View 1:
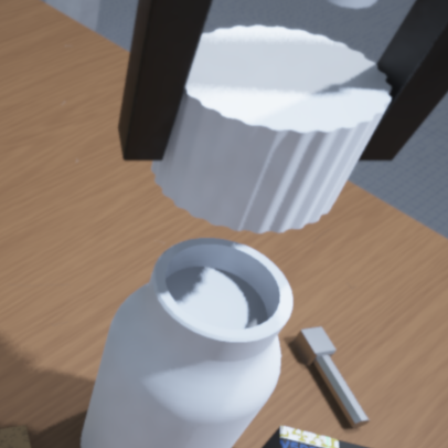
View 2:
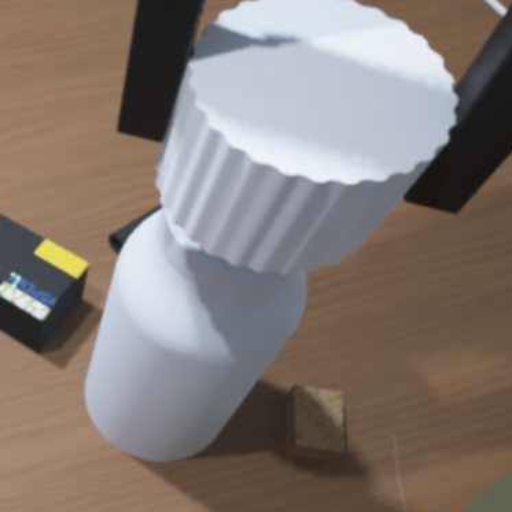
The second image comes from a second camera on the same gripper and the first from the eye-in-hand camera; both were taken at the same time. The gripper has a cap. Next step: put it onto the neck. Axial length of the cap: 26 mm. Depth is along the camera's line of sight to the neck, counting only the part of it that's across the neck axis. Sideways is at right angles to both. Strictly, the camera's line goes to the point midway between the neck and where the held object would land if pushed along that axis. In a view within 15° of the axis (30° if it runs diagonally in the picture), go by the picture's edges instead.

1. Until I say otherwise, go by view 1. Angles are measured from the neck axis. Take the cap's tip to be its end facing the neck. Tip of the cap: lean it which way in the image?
Left
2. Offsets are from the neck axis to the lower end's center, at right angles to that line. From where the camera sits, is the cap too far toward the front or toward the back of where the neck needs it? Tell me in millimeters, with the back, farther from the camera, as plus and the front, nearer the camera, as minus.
+13 mm
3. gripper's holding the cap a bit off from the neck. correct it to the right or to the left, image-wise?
to the right
